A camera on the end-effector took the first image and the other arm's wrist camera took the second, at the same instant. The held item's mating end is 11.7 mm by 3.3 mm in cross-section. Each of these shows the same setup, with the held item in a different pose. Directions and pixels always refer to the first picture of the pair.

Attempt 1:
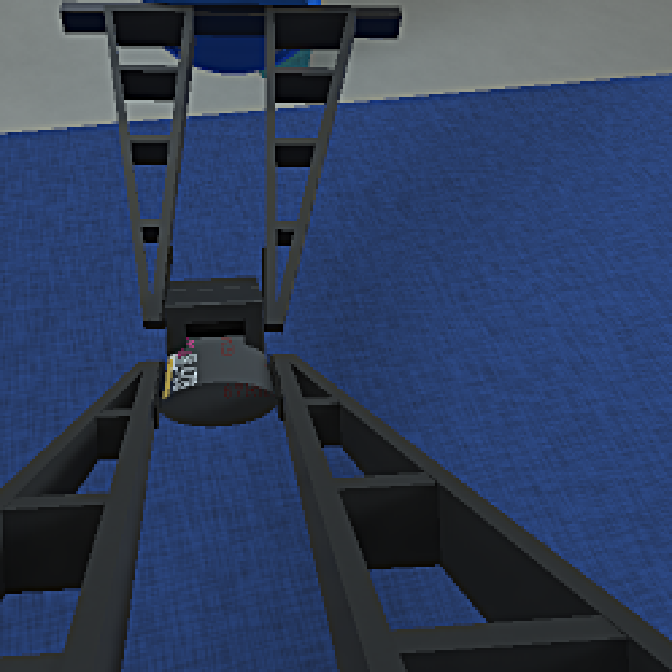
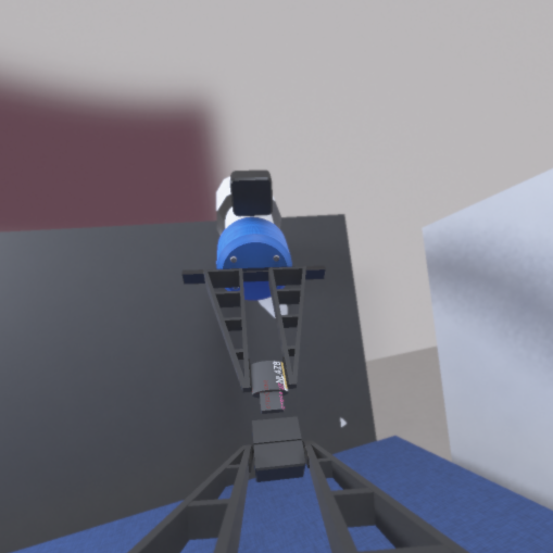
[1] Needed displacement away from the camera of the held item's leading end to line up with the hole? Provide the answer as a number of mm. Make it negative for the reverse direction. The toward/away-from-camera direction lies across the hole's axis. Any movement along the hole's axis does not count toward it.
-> 0.0
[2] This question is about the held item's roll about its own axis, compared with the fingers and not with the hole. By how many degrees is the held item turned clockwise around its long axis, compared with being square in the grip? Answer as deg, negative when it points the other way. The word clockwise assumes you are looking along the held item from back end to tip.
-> 0
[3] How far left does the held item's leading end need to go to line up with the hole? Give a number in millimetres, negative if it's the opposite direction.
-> 0.0
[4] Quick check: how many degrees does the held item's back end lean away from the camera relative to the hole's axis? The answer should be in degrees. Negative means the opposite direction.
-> 0
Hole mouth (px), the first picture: (215, 333)
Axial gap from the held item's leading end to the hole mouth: 8.0 mm

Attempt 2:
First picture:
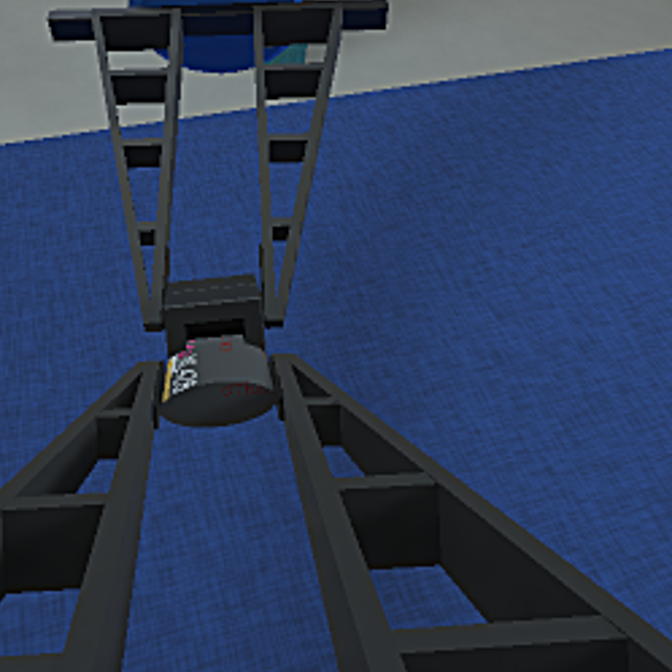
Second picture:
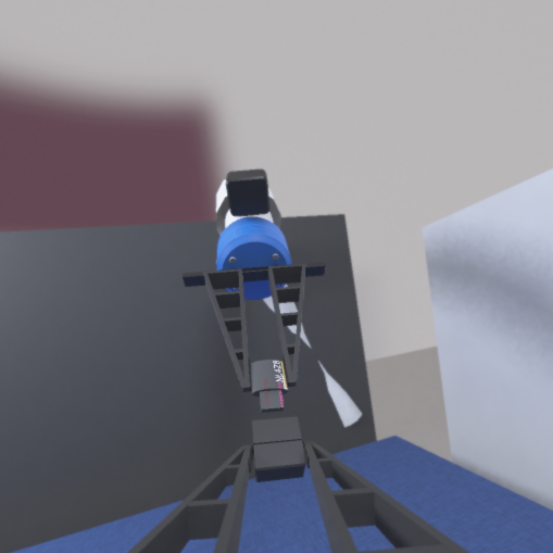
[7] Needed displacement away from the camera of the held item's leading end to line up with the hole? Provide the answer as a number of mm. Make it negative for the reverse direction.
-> 0.0
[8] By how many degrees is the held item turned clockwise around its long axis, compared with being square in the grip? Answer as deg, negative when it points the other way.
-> -3
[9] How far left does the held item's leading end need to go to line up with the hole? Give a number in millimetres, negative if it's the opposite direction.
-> 0.0
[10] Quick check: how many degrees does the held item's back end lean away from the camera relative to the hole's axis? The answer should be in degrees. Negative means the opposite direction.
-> 0
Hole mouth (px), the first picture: (215, 332)
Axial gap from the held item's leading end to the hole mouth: 8.8 mm
